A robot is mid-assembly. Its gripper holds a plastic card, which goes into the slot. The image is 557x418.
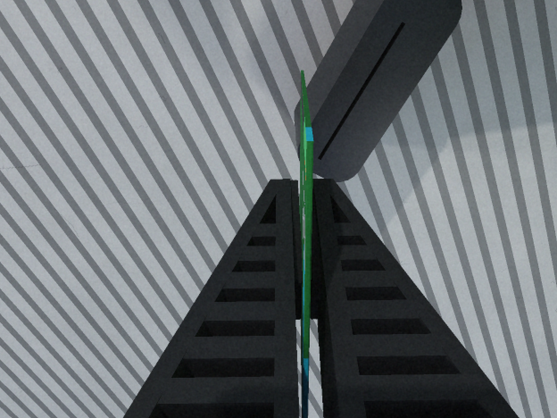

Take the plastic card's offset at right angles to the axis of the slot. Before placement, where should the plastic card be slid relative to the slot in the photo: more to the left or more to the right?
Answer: It should be slid more to the right.
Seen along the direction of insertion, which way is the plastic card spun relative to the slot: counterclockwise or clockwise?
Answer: It's spun counterclockwise.
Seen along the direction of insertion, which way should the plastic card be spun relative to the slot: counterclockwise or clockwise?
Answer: It should be spun clockwise.
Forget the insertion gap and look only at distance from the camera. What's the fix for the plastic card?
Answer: Move it toward the camera.
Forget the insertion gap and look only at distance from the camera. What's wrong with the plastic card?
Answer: Too far from the camera.
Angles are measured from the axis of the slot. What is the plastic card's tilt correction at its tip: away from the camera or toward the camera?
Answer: The tip needs 7° toward the camera.
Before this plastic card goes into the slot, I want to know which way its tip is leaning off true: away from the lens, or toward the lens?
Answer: Away from the lens
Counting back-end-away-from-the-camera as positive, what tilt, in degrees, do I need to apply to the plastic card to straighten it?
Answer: 7 degrees
